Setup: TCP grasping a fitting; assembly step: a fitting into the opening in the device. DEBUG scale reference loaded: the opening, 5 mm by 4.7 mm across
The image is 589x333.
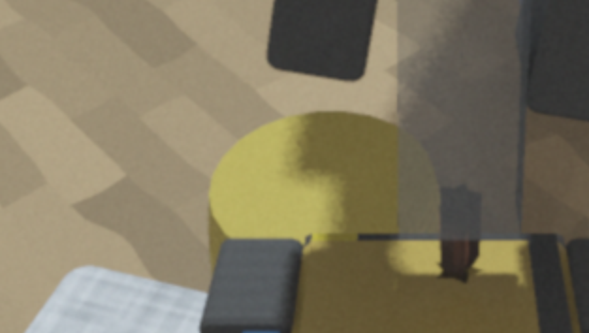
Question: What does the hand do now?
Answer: Move the fitting 2.1 mm further from the camera. Then guide it straight in.
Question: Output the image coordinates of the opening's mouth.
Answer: (457, 270)
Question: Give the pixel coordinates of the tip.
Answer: (457, 267)
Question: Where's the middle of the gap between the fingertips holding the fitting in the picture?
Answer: (463, 2)
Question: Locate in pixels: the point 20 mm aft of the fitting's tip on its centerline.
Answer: (460, 73)
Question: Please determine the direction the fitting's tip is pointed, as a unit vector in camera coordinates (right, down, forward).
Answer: [0.00, 0.86, 0.51]
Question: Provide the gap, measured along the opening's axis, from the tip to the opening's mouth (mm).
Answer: 1.7 mm
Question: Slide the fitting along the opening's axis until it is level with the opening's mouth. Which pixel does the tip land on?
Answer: (457, 282)
